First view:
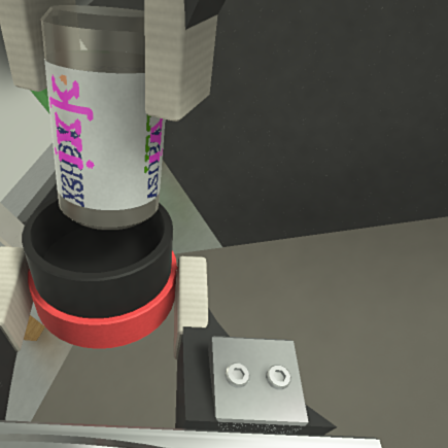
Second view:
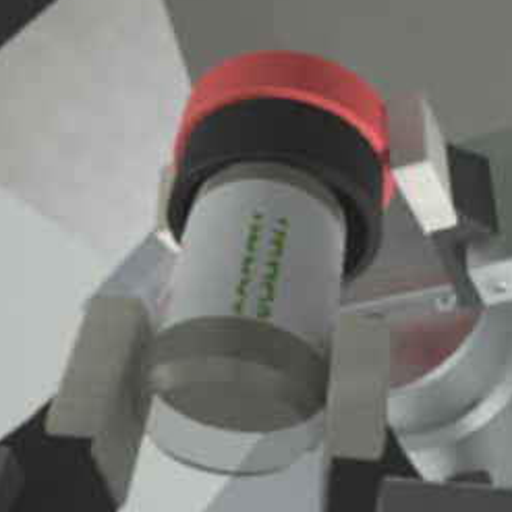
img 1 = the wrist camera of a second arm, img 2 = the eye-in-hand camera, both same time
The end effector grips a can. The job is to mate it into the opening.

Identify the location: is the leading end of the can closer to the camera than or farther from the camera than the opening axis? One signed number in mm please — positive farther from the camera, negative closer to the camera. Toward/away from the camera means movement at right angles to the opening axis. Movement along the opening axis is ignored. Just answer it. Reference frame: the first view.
4.8
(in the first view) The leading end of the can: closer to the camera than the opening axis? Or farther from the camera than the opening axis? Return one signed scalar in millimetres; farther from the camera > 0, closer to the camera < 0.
4.8
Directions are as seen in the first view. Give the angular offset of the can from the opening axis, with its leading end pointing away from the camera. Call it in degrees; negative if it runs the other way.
-6
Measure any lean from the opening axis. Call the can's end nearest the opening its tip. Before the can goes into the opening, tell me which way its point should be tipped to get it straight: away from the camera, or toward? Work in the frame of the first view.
Away
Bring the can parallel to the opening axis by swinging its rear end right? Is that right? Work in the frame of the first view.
No
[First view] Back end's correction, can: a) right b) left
b
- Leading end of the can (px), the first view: [109, 208]
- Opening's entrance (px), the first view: [98, 225]
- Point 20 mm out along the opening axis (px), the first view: [89, 151]
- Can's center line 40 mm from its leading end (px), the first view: [107, 26]
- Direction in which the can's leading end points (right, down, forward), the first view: [-0.07, 0.81, 0.59]
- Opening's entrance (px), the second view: [274, 233]
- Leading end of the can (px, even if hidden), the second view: [270, 217]
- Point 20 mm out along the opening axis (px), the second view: [259, 329]
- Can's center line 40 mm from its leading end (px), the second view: [230, 415]
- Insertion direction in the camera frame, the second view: [0.05, -0.80, 0.59]
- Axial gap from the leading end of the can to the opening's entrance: 1.6 mm
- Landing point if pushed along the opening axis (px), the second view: [272, 210]
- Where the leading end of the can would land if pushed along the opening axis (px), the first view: [110, 213]
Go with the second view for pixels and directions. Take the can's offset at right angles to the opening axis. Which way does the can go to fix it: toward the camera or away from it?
Away from the camera, 5.7 mm.
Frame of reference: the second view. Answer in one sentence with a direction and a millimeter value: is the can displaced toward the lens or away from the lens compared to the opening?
It is displaced 5.7 mm toward the lens.
